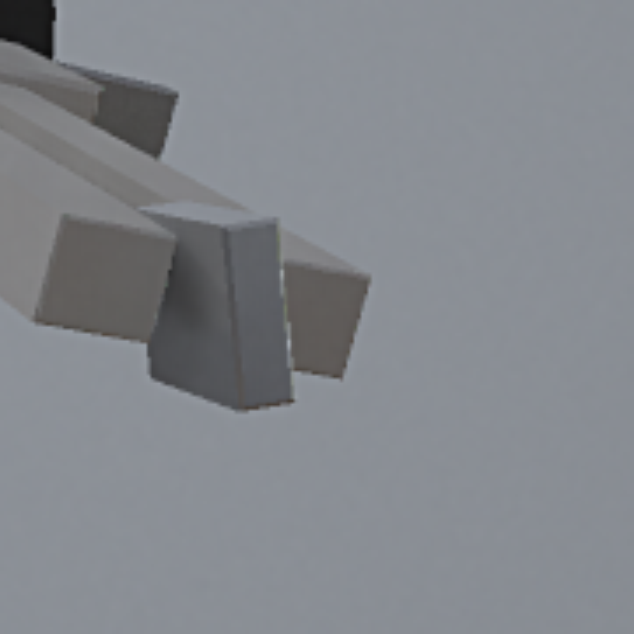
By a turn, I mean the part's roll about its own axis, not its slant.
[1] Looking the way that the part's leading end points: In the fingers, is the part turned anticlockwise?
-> No
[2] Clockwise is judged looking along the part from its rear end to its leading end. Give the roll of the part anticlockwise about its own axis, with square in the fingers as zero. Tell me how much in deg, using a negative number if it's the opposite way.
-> -18.3
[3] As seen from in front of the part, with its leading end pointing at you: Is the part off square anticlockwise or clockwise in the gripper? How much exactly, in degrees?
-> Anticlockwise, 18.3 deg
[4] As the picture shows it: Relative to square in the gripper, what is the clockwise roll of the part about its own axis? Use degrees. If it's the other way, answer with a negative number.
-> -18.3
